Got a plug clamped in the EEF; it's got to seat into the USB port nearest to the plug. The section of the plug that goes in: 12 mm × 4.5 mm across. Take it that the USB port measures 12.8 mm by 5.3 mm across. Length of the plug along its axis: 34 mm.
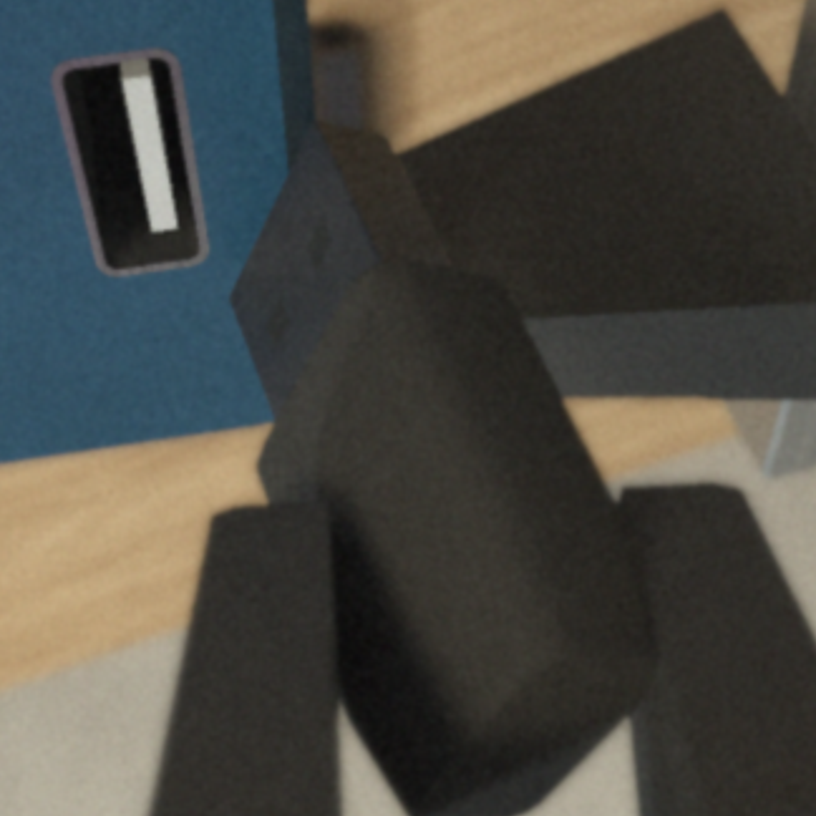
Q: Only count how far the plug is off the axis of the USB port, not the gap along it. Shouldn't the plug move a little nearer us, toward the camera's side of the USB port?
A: Yes
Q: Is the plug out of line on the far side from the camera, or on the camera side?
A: On the far side from the camera, 4 mm.
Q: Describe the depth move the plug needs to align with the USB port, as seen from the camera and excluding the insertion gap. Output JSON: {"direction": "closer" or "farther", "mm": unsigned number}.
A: {"direction": "closer", "mm": 4}
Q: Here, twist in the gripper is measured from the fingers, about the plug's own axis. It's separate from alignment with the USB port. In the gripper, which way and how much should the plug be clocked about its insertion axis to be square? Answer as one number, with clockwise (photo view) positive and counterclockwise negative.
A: -29°
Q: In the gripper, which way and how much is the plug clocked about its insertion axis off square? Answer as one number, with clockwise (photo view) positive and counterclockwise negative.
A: 29°
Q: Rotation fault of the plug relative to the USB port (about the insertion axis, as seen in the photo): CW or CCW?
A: CW
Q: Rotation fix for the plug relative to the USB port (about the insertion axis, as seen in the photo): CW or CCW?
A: CCW
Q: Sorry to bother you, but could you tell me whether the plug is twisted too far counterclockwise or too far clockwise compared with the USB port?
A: Clockwise
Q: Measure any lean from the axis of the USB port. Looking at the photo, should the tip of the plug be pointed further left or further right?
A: It should be pointed further right.
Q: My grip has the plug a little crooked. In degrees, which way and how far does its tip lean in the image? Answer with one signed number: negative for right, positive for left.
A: 8°
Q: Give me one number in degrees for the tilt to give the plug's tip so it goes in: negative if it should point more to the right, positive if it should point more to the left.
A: -8°
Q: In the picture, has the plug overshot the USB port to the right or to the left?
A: It has overshot to the right.
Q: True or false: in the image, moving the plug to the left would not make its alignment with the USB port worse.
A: True
